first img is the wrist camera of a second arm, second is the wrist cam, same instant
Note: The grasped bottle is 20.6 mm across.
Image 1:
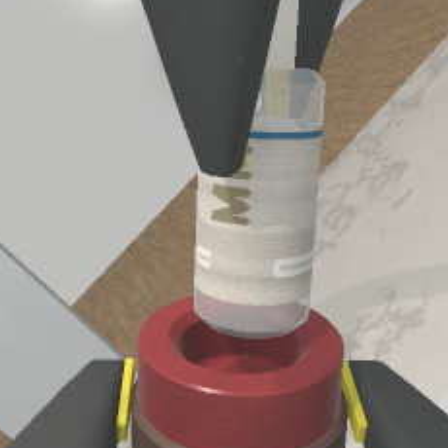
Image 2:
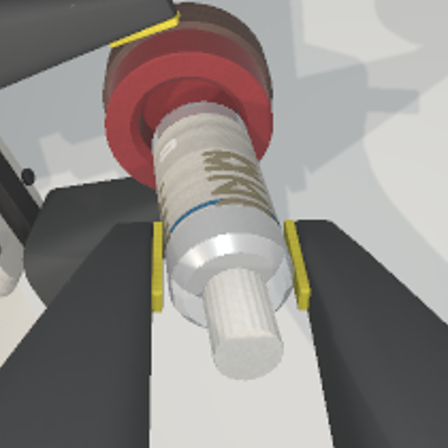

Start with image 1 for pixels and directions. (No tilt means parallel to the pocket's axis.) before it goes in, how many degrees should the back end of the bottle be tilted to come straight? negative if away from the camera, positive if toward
+5°
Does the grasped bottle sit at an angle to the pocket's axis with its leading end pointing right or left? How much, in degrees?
Left, 1°
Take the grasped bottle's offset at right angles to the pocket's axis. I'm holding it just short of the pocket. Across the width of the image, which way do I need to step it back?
To the left.
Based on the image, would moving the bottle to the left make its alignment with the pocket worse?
No
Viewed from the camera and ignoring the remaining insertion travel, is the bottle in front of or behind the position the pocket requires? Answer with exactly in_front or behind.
behind
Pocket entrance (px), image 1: [239, 334]
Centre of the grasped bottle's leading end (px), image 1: [250, 319]
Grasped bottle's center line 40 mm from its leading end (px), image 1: [261, 94]
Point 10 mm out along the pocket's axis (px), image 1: [241, 283]
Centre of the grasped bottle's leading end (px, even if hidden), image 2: [199, 138]
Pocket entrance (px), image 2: [189, 128]
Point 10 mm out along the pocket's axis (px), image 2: [190, 154]
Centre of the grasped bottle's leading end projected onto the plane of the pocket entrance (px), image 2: [198, 132]
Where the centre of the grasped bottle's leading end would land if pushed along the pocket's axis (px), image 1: [249, 330]
